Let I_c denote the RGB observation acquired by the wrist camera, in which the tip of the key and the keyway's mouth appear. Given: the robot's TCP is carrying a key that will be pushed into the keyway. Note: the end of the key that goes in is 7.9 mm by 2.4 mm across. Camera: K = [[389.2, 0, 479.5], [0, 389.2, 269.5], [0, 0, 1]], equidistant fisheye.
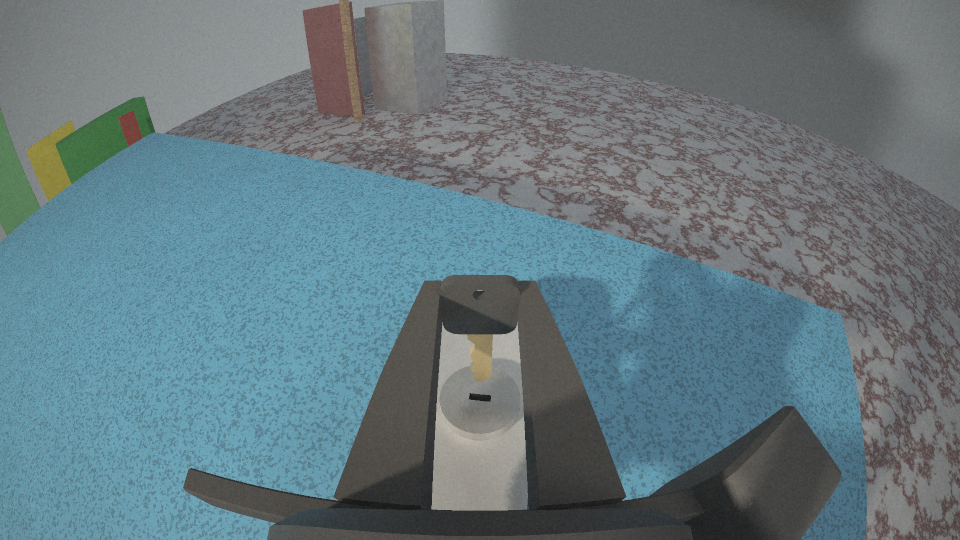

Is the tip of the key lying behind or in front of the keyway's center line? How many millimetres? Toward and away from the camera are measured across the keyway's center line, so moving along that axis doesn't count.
behind, 1.3 mm
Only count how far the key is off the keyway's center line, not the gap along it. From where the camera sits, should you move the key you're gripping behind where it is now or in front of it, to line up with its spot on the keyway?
In front
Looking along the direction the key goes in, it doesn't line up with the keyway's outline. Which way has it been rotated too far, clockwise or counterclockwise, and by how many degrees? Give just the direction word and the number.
counterclockwise 7
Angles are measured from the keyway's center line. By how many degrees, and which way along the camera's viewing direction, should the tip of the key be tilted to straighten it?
2° toward the camera
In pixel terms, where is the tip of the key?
(480, 378)
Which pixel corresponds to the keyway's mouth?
(479, 397)
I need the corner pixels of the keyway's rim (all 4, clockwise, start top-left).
(469, 393), (491, 395), (490, 401), (468, 399)
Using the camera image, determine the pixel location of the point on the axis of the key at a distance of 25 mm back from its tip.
(480, 338)
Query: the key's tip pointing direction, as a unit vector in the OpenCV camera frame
[0.00, 0.73, 0.69]
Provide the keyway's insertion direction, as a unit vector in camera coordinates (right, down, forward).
[0.01, 0.75, 0.66]
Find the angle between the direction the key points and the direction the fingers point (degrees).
90 deg
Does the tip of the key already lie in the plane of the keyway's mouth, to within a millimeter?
no
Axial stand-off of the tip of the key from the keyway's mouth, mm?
11.5 mm
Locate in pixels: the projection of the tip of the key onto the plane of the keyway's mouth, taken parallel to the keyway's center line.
(480, 394)
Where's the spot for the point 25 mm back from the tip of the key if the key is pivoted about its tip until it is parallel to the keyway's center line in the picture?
(479, 336)
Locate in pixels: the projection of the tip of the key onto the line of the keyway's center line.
(479, 381)
